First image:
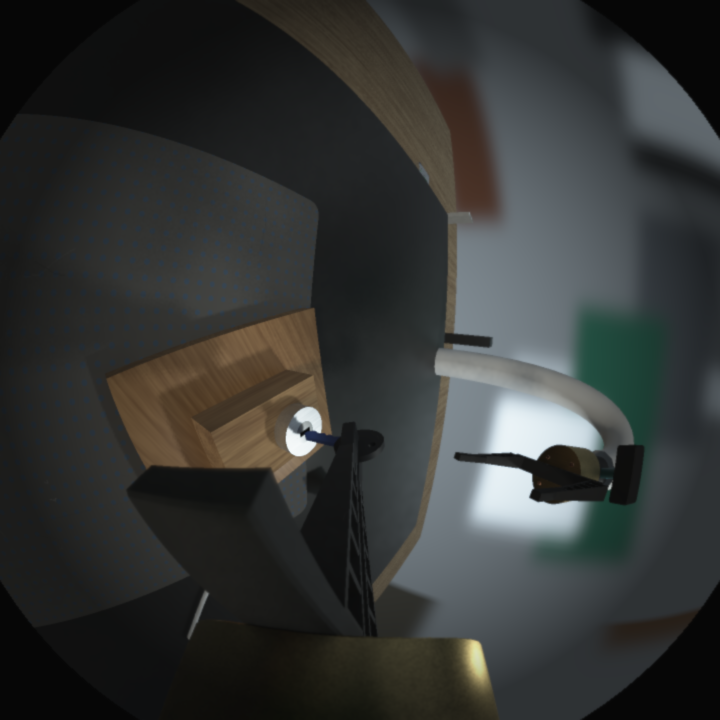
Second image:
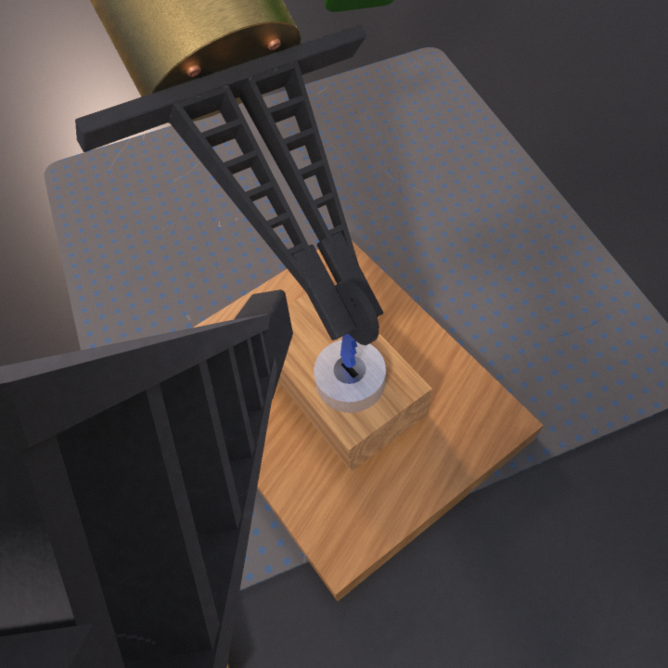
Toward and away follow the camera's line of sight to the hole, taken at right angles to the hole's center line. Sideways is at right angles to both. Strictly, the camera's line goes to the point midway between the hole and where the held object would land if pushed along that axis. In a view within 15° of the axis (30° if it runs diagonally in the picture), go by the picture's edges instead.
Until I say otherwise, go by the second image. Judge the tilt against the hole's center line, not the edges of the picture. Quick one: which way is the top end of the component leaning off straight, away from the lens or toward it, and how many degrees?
Away from the lens, 2°

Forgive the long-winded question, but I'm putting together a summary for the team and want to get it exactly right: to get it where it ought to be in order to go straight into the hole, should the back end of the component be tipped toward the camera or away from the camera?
Toward

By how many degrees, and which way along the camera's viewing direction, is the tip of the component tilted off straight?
2° toward the camera

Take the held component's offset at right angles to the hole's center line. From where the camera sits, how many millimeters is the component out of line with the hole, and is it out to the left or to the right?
0.7 mm, to the left

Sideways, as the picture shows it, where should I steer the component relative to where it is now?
Further right

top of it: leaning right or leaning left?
right

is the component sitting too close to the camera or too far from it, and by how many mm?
too far from the camera, 1.4 mm

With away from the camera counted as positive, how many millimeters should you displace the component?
-1.4 mm

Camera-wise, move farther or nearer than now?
Nearer
